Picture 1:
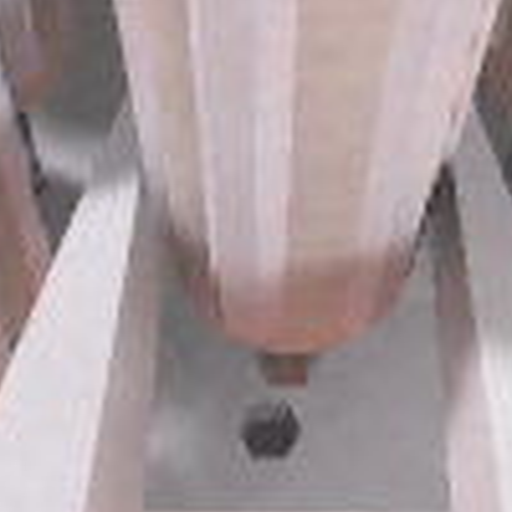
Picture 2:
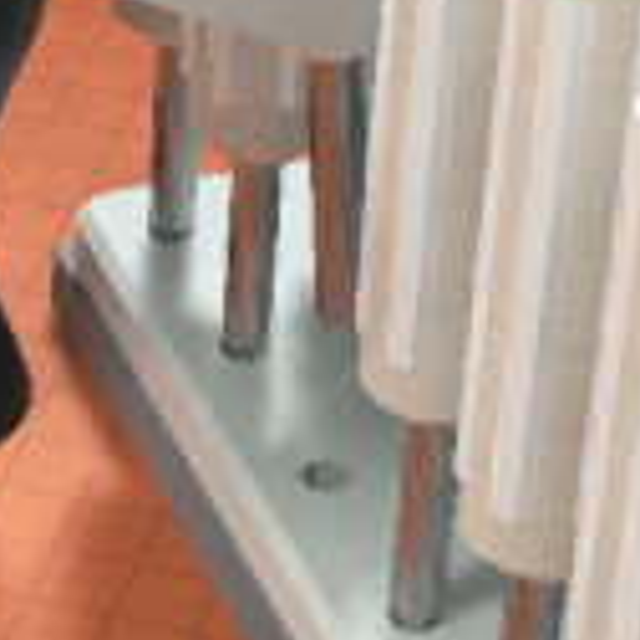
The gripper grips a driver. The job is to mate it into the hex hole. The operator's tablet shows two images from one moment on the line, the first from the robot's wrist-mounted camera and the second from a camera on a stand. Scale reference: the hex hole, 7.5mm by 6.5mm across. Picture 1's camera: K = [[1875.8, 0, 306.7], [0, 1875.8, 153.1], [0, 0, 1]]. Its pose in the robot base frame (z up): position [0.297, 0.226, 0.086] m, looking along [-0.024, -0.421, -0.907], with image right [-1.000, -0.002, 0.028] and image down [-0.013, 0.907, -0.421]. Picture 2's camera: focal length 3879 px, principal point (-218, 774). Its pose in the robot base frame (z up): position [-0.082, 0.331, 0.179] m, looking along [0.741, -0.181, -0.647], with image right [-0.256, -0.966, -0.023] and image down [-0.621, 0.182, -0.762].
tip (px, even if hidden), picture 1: (286, 360)
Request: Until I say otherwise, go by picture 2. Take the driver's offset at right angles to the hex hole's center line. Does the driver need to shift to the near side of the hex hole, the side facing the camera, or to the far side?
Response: far
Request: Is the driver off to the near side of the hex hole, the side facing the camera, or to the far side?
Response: near
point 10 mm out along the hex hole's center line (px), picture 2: (331, 411)
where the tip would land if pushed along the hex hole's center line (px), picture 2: (328, 482)
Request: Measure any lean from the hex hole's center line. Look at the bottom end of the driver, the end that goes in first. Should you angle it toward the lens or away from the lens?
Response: toward
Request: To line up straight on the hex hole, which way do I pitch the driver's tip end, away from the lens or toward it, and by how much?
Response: Toward the lens, 2°
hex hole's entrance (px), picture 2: (326, 475)
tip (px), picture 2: (342, 316)
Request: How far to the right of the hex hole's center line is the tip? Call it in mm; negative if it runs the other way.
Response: +0.3
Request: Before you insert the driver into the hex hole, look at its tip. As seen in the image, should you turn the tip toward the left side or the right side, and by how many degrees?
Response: The left side, 5 degrees
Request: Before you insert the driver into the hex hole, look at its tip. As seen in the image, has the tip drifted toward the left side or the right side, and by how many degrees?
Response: The right side, 5 degrees
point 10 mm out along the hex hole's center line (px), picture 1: (270, 403)
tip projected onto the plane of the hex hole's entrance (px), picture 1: (282, 432)
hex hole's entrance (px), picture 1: (269, 430)
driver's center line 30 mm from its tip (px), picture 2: (336, 109)
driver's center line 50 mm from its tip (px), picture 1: (296, 210)
